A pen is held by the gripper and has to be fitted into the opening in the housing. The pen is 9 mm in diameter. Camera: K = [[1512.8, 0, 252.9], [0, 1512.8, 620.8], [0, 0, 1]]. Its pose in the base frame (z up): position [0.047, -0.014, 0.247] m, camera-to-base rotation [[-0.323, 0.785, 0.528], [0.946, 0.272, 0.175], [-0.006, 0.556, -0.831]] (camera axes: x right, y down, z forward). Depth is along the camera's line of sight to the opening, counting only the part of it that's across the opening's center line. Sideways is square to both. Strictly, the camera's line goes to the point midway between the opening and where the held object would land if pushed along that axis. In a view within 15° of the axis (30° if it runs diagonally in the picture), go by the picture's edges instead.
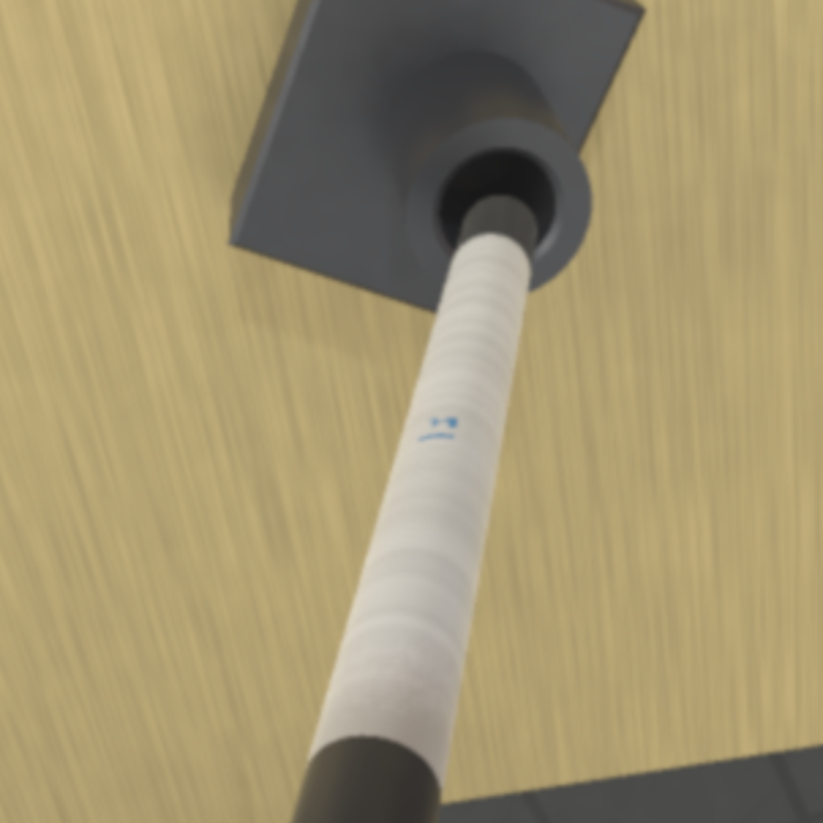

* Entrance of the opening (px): [498, 212]
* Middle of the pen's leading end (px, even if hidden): [500, 229]
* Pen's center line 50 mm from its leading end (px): [460, 403]
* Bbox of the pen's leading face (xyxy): [471, 201, 528, 256]
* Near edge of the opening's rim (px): [478, 159]
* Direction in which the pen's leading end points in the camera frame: [0.21, -0.54, 0.81]
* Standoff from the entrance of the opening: 7.0 mm
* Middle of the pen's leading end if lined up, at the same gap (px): [506, 231]
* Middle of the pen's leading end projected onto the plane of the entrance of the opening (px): [493, 210]

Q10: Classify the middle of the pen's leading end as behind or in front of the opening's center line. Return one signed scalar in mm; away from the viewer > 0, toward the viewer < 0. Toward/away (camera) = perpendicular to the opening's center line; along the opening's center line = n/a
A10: -0.6

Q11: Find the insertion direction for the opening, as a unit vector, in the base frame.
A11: [0.00, 0.00, -1.00]

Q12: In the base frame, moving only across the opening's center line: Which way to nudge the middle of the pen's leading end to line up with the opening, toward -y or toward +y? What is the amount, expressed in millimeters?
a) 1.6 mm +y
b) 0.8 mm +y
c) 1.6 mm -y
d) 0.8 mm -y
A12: b

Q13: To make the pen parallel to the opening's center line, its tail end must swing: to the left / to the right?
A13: Right

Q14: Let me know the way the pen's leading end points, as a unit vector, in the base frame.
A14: [-0.07, 0.19, -0.98]
